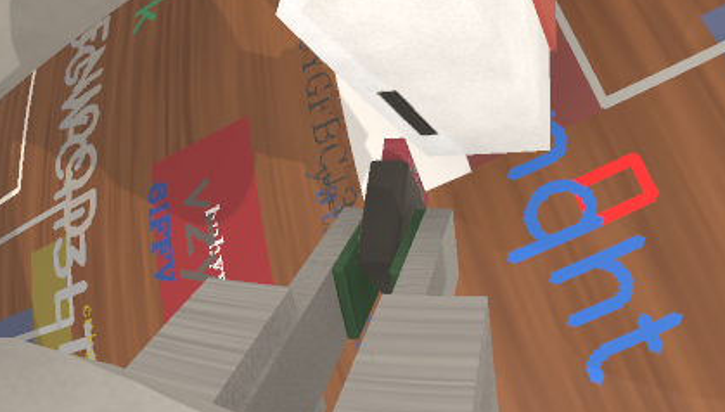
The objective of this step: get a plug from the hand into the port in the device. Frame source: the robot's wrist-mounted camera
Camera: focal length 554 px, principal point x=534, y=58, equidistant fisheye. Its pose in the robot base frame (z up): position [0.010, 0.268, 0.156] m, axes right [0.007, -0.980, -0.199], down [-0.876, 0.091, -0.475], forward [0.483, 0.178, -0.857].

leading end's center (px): x=408, y=170
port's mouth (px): x=409, y=115
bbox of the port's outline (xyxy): [376, 90, 438, 135]
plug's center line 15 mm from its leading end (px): x=401, y=226
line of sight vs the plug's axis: 60 degrees
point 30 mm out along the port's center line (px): x=399, y=228
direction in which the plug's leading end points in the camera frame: [-0.03, -0.74, 0.67]
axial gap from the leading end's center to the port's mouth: 16.8 mm
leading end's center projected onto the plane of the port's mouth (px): x=414, y=106
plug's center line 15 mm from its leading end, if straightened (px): x=402, y=231
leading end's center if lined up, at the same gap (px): x=403, y=176

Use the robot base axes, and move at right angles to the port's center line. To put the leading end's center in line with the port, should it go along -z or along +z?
-z

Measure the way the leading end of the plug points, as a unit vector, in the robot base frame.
[0.97, 0.08, -0.22]

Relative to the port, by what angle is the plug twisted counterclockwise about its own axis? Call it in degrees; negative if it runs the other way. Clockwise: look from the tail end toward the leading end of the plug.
-10

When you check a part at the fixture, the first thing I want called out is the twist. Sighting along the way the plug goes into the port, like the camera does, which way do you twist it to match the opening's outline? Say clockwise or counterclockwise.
counterclockwise

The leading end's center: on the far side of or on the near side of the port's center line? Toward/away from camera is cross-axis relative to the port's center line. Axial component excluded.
near side

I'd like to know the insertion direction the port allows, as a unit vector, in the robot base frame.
[1.00, 0.00, 0.00]

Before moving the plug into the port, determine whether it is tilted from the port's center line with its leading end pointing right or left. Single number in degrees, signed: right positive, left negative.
+1

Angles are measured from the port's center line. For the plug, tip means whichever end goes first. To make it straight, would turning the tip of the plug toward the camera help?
Yes

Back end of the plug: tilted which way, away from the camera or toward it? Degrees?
Toward the camera, 14°
